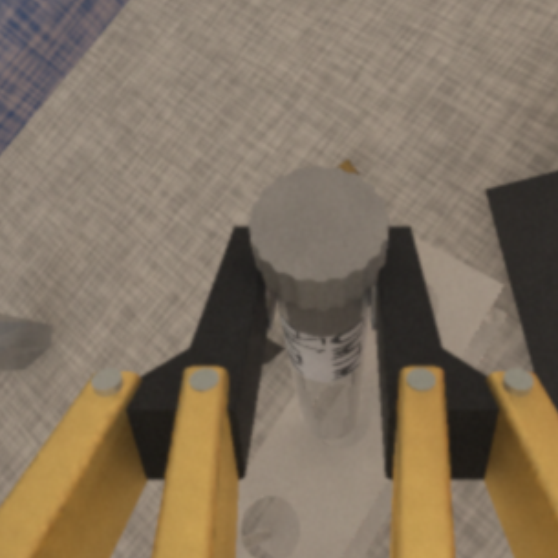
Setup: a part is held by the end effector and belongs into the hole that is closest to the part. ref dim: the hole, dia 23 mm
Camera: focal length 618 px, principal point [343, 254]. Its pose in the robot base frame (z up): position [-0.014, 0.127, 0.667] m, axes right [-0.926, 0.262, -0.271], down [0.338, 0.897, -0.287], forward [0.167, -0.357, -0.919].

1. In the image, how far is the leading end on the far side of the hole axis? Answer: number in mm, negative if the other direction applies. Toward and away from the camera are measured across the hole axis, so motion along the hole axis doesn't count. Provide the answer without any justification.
1.7
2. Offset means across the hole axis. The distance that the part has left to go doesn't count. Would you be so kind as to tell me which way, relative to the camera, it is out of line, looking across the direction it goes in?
Away from the camera
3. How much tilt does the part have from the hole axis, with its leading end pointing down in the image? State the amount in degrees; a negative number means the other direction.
17
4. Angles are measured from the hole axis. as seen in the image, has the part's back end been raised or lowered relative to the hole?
it's been raised.
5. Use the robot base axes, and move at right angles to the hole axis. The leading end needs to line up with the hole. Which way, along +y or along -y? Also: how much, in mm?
1.8 mm +y
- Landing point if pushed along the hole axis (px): [336, 411]
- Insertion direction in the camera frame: [0.27, 0.29, 0.92]
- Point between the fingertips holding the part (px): [323, 257]
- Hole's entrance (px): [340, 415]
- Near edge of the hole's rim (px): [370, 420]
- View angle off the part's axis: 17 degrees
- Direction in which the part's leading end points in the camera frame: [0.00, 0.52, 0.85]
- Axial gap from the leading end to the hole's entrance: 8.1 mm
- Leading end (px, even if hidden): [330, 410]
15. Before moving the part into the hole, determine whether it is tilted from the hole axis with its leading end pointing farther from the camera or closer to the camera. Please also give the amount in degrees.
13 degrees farther
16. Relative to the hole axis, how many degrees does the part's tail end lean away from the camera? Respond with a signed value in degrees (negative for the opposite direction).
-13
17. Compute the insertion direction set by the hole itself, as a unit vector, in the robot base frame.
[0.00, 0.00, -1.00]
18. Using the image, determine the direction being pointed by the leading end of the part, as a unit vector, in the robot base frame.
[0.32, 0.16, -0.93]
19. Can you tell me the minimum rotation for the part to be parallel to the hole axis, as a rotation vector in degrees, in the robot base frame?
[-10, 19, 0]
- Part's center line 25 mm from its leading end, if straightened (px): [307, 405]
